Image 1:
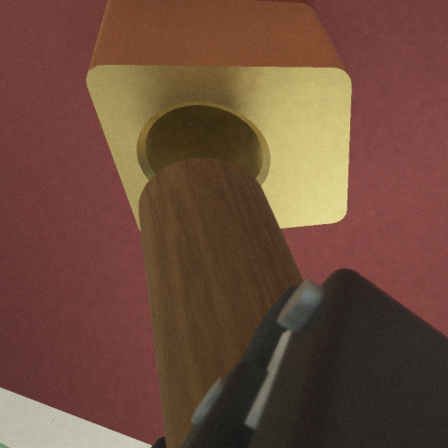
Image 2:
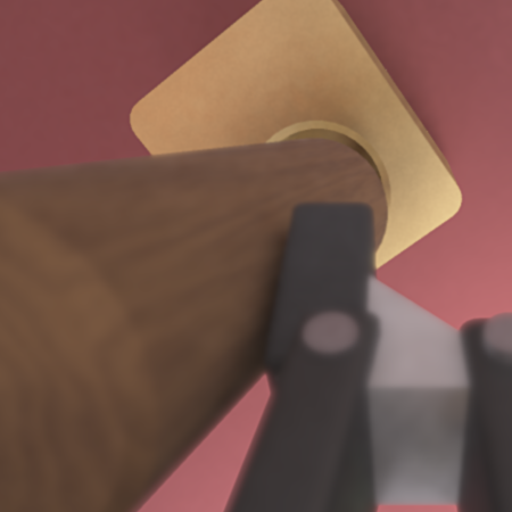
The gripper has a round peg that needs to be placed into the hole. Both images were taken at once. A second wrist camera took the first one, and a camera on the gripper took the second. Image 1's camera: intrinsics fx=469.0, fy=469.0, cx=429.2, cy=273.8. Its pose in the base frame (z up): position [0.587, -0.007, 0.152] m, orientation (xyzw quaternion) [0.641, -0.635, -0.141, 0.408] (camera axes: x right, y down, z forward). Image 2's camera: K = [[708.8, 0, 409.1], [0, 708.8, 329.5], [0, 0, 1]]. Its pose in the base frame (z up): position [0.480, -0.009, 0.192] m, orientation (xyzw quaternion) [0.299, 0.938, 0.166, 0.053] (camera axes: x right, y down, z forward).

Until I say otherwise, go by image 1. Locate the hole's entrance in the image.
(207, 159)

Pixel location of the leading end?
(205, 207)

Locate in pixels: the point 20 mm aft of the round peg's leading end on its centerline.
(219, 256)

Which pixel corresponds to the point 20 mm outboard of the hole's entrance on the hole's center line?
(210, 204)

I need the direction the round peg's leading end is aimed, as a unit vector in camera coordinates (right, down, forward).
[-0.46, -0.63, 0.63]

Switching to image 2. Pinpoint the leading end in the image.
(319, 210)

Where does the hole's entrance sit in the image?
(319, 195)

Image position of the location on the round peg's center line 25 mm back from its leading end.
(282, 229)

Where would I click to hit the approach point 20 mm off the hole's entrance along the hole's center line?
(307, 211)

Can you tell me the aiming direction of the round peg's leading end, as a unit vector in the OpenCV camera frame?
[0.13, -0.29, 0.95]

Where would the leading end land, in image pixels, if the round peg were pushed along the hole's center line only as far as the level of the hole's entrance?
(329, 195)

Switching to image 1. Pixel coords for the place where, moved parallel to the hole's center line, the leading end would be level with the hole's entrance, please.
(203, 165)

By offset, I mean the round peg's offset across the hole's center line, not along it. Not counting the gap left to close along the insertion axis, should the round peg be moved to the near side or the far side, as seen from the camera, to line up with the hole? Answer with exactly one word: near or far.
near

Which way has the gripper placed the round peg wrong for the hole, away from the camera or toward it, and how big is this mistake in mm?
Away from the camera, 2 mm.

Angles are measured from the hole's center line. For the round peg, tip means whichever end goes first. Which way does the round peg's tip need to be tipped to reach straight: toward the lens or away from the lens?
Toward the lens, by 5°.

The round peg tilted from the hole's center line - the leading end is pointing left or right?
Left

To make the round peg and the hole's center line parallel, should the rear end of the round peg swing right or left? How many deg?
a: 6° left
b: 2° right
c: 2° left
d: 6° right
a

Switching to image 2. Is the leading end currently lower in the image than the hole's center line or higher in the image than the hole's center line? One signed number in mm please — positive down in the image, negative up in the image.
0
